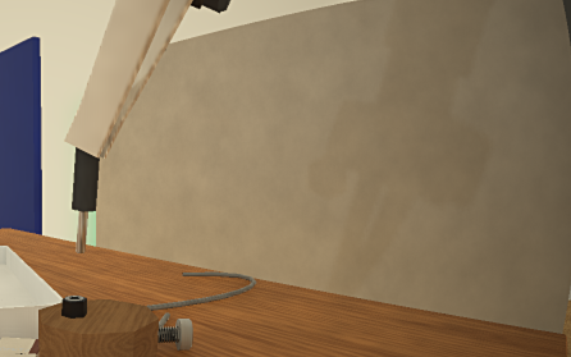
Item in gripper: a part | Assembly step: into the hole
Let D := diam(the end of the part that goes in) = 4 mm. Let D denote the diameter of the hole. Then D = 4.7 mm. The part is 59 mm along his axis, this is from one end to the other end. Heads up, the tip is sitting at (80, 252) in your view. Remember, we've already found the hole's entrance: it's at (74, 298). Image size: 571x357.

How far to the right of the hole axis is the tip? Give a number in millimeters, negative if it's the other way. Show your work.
Tip at (80, 252), hole at (74, 298)
Gap along the axis ≈ 19.6 mm
Pushed straight in, it lands at (80, 298)
Its miss has a component of 5.5 px to the right
Scale that way ≈ 2.38 px/mm
Offset = 5.5 / 2.38 = 2.3 mm
=> 2.3

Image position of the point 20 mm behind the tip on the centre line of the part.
(84, 204)

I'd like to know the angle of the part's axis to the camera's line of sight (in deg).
77 degrees

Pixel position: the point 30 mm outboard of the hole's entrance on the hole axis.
(74, 227)

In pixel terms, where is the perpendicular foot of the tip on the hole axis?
(74, 252)

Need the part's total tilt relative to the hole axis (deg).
5 degrees
